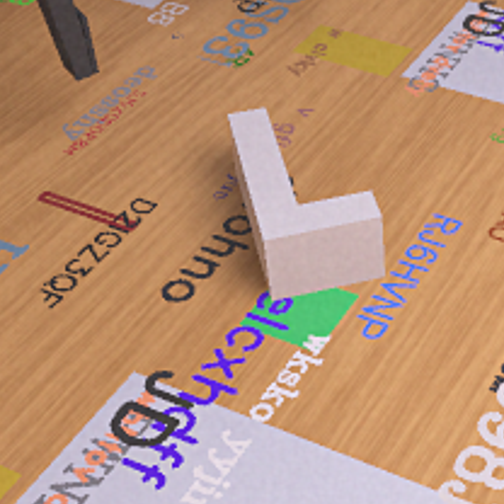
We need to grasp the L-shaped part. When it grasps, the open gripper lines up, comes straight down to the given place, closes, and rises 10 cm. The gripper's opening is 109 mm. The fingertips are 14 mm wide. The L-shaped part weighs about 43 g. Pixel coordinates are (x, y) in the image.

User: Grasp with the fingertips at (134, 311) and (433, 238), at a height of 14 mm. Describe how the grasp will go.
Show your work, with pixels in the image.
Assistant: Way in: clear.
The fingers overlap it by 15 mm from their tips.
They meet a corner or a slope.
That's too steep for friction to hold.
Answer: It slips out as the fingers close.
